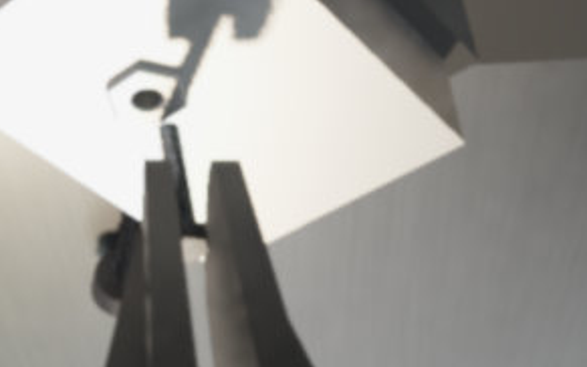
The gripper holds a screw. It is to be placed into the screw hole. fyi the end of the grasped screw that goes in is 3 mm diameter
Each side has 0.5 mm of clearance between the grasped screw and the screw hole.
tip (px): (168, 129)
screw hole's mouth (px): (147, 100)
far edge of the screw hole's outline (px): (147, 111)
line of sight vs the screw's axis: 45.6 degrees
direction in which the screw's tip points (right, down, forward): [-0.10, -0.77, 0.63]
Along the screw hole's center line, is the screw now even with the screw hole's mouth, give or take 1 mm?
yes
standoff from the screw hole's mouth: 1 mm
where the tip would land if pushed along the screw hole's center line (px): (168, 124)
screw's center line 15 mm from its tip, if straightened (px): (172, 224)
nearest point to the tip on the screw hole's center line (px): (147, 105)
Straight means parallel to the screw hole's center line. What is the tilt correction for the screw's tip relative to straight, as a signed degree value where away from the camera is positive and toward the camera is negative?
-3.1°
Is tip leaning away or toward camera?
away
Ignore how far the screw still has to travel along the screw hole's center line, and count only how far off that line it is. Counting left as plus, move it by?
2 mm
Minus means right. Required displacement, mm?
2 mm
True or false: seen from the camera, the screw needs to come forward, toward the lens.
True
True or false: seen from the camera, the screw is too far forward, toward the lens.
False
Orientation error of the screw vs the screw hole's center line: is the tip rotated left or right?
left
